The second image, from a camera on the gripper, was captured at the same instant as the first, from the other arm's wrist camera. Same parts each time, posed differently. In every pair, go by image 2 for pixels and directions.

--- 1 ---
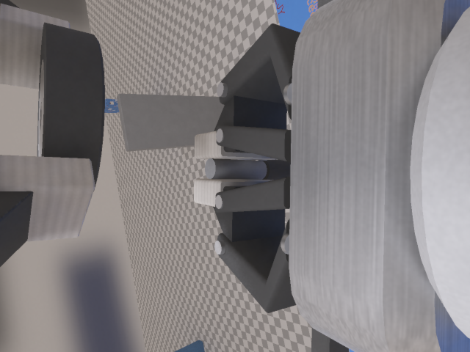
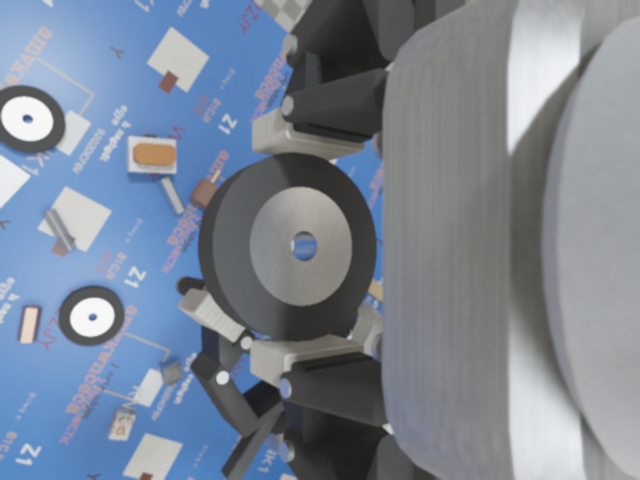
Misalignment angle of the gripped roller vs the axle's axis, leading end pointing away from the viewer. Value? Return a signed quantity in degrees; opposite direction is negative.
2

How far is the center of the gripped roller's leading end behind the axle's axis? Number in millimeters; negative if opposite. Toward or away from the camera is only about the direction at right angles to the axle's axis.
-3.3

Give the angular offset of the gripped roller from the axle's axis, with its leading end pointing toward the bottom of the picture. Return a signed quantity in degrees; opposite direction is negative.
1

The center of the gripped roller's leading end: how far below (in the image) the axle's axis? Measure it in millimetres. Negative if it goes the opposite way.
-19.0

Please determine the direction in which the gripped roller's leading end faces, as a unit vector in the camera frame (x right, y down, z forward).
[-0.54, 0.04, 0.84]

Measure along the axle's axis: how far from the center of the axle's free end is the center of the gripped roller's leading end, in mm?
39.6 mm

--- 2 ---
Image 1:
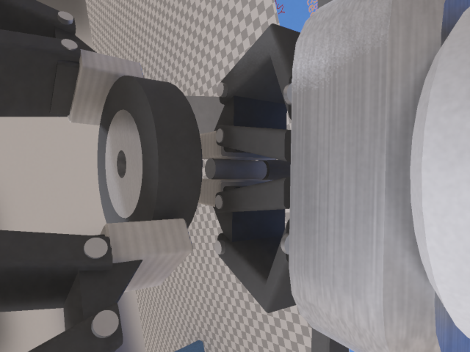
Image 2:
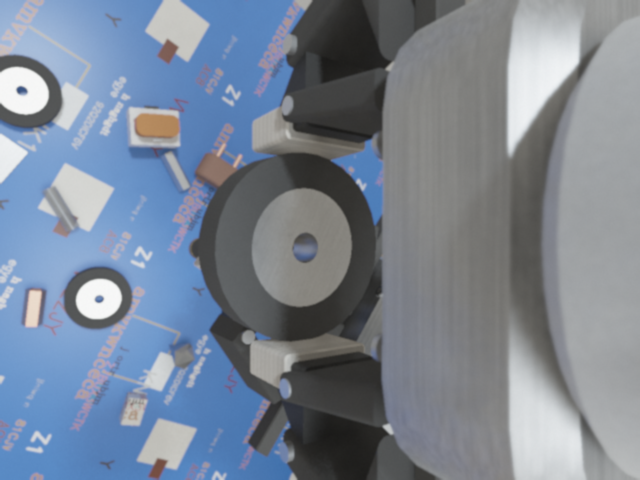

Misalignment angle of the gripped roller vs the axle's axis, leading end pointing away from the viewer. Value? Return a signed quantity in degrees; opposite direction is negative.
-1

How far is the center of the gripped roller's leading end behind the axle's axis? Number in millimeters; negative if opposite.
-0.1

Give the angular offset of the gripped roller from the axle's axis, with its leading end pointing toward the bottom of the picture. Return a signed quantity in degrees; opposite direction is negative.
-3

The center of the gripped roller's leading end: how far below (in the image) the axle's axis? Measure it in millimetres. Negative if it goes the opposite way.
-1.4

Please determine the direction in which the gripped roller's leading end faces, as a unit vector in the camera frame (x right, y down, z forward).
[-0.57, -0.05, 0.82]

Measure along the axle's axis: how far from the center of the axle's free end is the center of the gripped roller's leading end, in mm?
18.8 mm

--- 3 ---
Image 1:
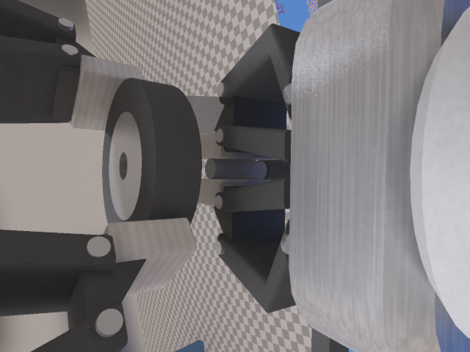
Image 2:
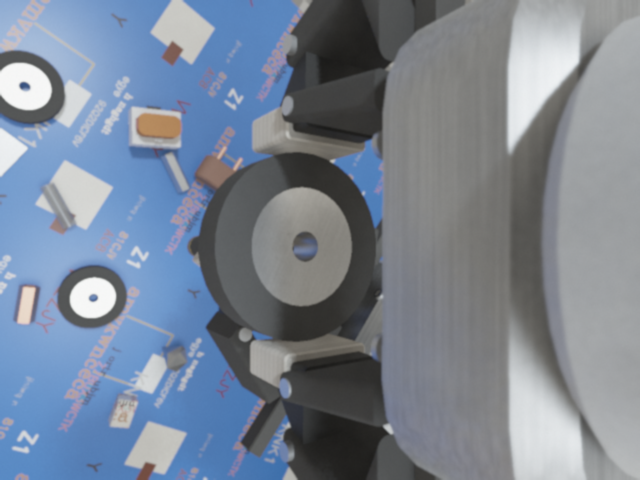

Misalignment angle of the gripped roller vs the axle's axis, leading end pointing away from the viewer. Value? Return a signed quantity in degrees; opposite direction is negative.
0

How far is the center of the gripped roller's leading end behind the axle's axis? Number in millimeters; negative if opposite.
0.0

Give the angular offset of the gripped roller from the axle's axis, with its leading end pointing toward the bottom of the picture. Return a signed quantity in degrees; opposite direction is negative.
0

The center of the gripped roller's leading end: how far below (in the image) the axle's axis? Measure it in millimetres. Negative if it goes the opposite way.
0.0

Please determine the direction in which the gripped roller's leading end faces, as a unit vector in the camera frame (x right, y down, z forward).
[-0.57, 0.01, 0.82]

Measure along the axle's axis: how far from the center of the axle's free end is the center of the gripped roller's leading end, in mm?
18.3 mm

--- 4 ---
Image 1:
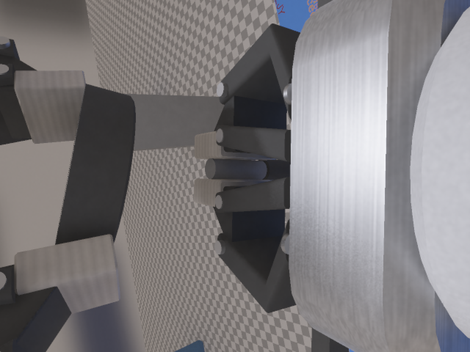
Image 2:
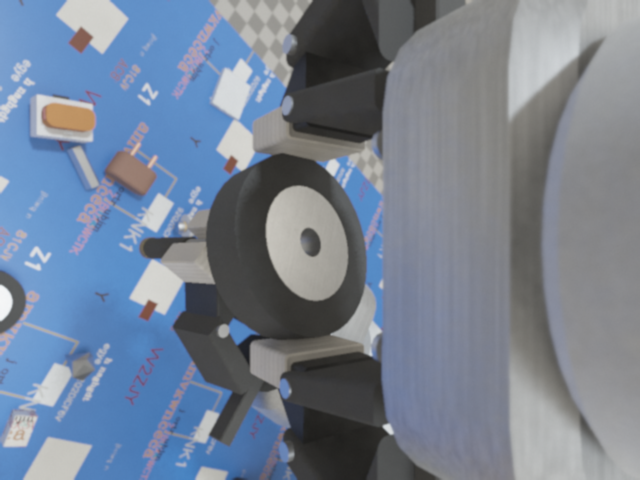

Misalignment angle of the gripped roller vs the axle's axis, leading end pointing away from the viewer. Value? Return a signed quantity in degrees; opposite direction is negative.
1

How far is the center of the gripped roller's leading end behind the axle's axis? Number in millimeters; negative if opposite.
-6.1

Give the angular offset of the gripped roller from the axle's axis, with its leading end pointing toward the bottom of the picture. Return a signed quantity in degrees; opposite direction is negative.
12

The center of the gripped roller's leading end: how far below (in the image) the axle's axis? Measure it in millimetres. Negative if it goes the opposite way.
0.6

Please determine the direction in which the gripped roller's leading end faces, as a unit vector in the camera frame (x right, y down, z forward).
[-0.73, 0.21, 0.65]

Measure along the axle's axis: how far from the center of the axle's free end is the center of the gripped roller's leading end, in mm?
32.9 mm

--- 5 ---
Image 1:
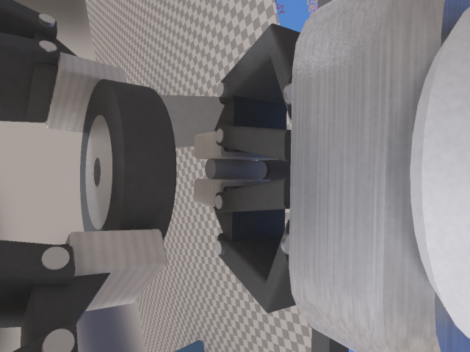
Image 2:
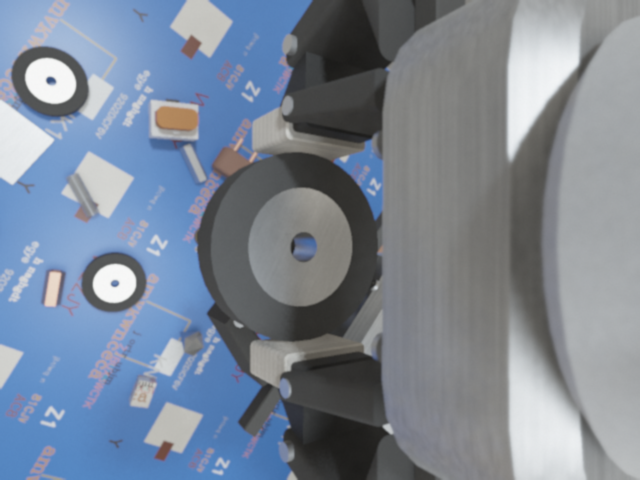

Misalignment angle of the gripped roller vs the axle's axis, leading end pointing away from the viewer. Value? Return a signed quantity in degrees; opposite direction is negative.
0

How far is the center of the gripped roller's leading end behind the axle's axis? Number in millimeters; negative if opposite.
-0.5

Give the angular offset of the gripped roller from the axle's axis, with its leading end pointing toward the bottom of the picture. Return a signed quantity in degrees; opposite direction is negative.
0

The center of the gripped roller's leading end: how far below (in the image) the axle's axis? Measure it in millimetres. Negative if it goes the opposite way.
2.2

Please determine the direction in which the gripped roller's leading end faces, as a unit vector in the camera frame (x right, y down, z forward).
[-0.52, -0.01, 0.85]

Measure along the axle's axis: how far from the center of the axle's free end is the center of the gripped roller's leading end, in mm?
26.2 mm

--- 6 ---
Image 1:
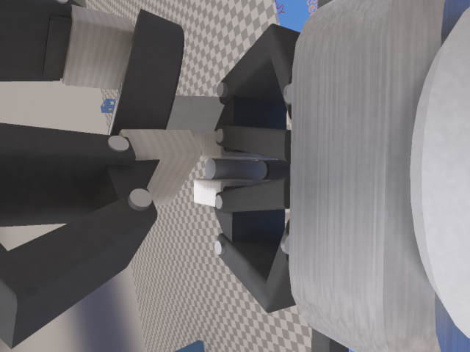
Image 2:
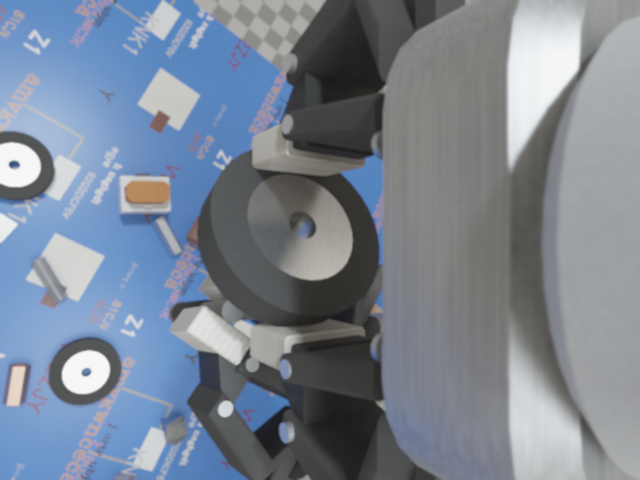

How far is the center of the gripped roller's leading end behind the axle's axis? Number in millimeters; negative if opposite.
12.2

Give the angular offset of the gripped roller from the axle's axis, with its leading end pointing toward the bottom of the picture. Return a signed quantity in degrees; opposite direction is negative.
16

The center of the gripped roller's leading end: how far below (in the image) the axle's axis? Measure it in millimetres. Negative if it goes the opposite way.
-18.2

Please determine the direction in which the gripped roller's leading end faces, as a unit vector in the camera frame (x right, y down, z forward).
[-0.49, 0.42, 0.76]

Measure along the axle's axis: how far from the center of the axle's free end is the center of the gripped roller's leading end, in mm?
18.5 mm
